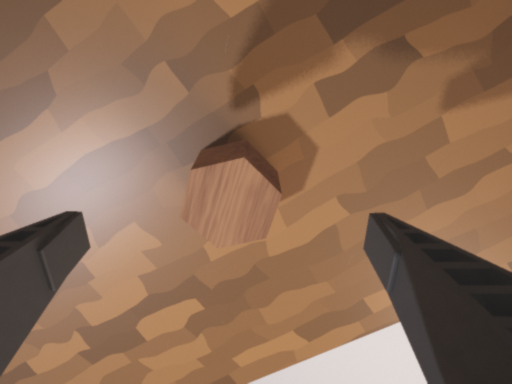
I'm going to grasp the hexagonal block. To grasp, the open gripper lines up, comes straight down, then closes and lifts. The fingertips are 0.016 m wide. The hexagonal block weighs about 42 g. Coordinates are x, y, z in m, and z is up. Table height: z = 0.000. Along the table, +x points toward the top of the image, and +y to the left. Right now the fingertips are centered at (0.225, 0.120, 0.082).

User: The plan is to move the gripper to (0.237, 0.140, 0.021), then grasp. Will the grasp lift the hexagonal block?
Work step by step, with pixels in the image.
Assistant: Open fingertips: (98, 150) and (293, 151)
Their height above the table: 0.021 m
Way in: clear.
The fingers overlap it by 0.014 m from their tips.
They only catch its edge, so the first finger pushes it aside.
Answer: No

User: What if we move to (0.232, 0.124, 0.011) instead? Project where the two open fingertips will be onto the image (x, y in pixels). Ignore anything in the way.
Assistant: (136, 153) and (320, 155)

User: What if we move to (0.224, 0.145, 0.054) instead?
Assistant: (62, 199) and (291, 201)

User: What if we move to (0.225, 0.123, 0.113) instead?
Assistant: (23, 286) and (388, 287)

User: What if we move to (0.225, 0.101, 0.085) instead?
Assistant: (136, 233) and (420, 235)

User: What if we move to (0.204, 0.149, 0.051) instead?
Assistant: (68, 233) and (280, 235)

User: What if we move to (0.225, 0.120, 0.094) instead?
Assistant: (70, 247) and (376, 248)
